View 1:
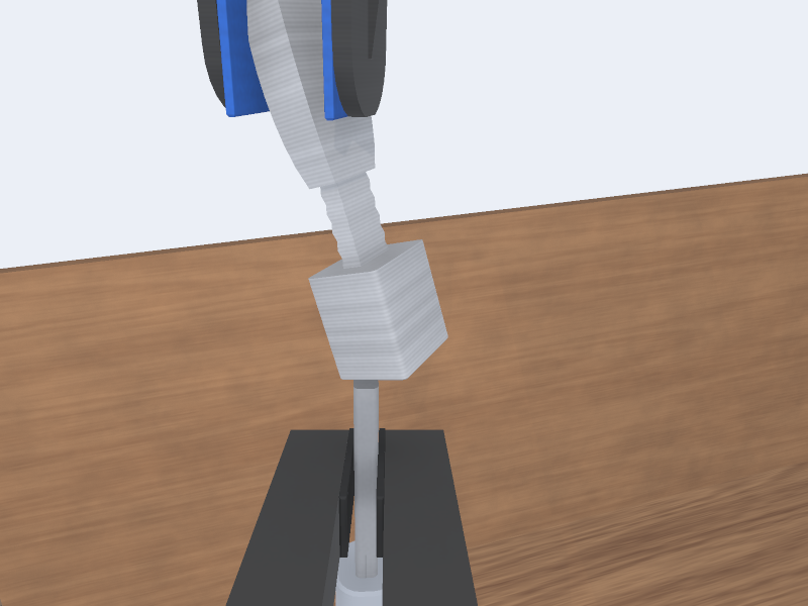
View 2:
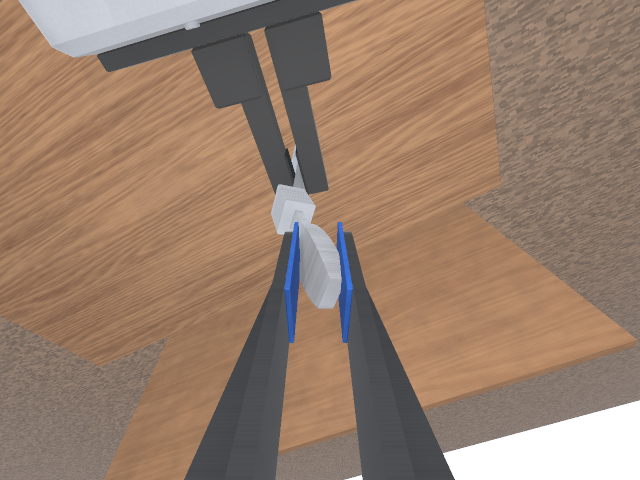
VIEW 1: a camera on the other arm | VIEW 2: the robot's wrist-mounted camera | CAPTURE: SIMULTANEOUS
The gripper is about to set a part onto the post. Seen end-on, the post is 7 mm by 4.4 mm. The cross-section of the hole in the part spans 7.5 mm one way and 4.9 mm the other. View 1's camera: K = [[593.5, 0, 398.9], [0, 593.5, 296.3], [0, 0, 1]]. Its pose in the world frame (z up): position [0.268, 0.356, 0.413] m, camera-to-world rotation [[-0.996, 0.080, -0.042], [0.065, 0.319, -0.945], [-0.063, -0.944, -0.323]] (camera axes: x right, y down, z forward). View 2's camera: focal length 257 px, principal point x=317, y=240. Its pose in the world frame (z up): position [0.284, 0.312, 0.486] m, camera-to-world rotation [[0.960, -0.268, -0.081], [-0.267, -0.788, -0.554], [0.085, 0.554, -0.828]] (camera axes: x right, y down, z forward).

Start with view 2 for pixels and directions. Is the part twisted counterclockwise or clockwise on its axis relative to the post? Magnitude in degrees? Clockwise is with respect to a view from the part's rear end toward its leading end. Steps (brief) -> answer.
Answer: Across its leading end, its midline runs from x=274, y=199 to x=301, y=204
Matched to the post, that would run from x=274, y=207 to x=300, y=196
So it's rolled about 34° clockwise
Answer: Clockwise, 34°
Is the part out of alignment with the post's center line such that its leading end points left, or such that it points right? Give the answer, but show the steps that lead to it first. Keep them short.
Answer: Leading end at x=287, y=202
50 mm back along its center line: x=316, y=263
If it were straight, that would be at x=275, y=268
The difference has a component of 40.4 px right
At about 2.97 px/mm, that's 40.4 / 2.97 = 13.6 mm
Its rear end leans asin(13.6 / 50) = 16° that way, so its leading end points left
Answer: Left
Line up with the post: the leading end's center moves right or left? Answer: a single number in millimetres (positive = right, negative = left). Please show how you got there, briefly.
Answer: Leading end at x=287, y=202, post at x=298, y=195
Gap along the axis ≈ 3.8 mm
Pushed straight on, it lands at x=288, y=198
Its miss has a component of 9.0 px left
Scale that way ≈ 2.0 px/mm
Offset = 9.0 / 2.0 = 4.5 mm
Answer: +4.5
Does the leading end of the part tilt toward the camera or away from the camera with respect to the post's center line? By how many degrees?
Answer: Away, 4°
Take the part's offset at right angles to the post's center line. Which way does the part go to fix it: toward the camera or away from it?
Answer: Toward the camera, 3.0 mm.
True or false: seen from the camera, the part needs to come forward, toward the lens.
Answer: True
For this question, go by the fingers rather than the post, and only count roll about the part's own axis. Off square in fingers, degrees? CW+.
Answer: +18°
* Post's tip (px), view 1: x=365, y=379
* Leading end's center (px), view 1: x=396, y=358
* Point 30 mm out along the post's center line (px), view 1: x=365, y=211
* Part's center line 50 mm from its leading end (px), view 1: x=310, y=65
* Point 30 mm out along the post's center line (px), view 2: x=294, y=226
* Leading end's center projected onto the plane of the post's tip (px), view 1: x=395, y=377
